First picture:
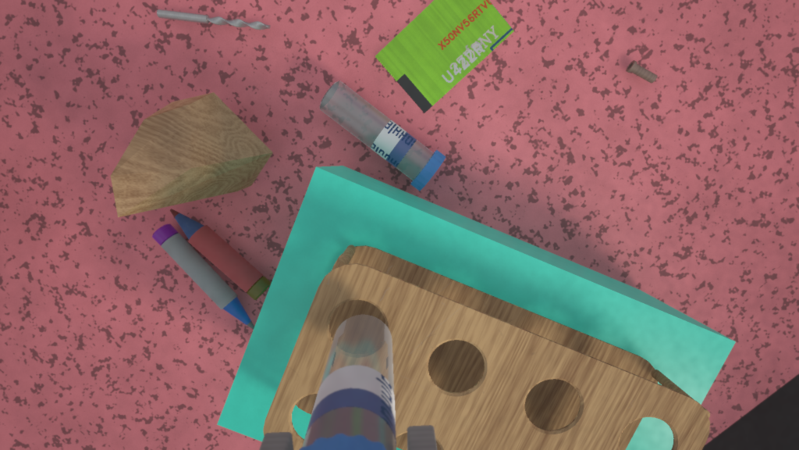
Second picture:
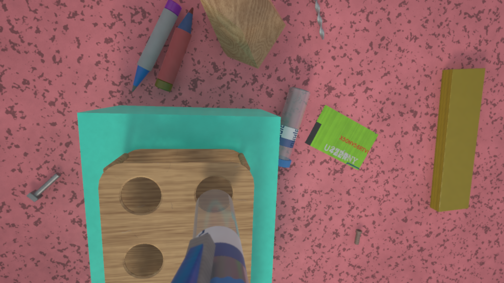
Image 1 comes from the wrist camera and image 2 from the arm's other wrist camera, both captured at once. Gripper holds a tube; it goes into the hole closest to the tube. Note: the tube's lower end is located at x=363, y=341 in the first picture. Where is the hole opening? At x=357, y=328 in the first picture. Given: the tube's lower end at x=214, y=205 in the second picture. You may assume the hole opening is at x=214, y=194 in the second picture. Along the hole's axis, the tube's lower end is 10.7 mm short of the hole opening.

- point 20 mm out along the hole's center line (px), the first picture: x=351, y=347
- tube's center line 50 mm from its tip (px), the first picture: x=354, y=410
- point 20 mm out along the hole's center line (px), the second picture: x=214, y=206
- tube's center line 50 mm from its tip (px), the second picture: x=217, y=254
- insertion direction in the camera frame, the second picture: [-0.16, -0.18, 0.97]
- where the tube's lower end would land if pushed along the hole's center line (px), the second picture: x=214, y=199
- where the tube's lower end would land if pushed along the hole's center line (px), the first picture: x=365, y=331

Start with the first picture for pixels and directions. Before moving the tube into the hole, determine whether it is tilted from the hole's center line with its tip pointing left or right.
left

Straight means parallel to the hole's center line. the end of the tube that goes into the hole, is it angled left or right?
left

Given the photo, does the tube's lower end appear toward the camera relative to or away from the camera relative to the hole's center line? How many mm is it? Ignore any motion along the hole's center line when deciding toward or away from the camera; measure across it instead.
away, 1 mm
